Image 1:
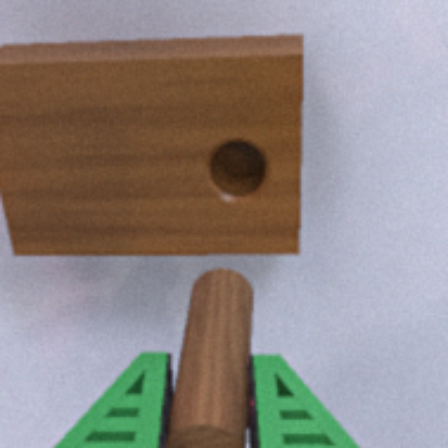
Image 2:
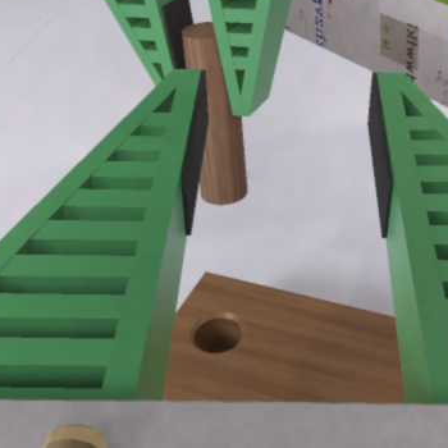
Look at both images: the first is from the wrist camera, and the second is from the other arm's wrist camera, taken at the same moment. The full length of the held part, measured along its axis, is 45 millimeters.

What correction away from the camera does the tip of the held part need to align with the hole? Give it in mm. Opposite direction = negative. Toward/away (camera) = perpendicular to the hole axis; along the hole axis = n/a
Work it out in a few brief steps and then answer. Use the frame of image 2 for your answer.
Image 2: leading end at (224, 192), hole at (217, 332)
Image 1: leading end at (222, 295), hole at (237, 171)
Let g be the gap along the axis, d the offset away from image 2's camera, and s the offset to the right in image 2
s ≈ 6.1 mm
In image 2 it looks 34.2 mm out along the axis: 0.71 g + 0.7 d - 0.01 s = 34.2
In image 1 it looks 1.9 mm across the axis (right is positive): 0.69 d - 0.72 s = 1.9
Solving: g = 39.3 mm, d = 9.1 mm
So: -9.1
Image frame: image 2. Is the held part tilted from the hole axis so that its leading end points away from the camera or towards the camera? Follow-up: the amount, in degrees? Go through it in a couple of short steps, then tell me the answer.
If it were straight, the held part would be seen about 55° from end-on
It's seen about 59° from end-on
Its tail end leans 59 - 55 = 4° away from the camera, so its leading end points towards the camera
So: towards, 4°
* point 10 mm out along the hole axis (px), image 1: (234, 186)
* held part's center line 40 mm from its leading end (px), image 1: (206, 434)
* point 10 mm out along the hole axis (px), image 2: (214, 304)
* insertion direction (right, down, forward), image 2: [0.05, 0.88, 0.48]
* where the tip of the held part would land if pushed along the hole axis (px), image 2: (236, 305)
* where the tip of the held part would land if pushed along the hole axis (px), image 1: (236, 216)
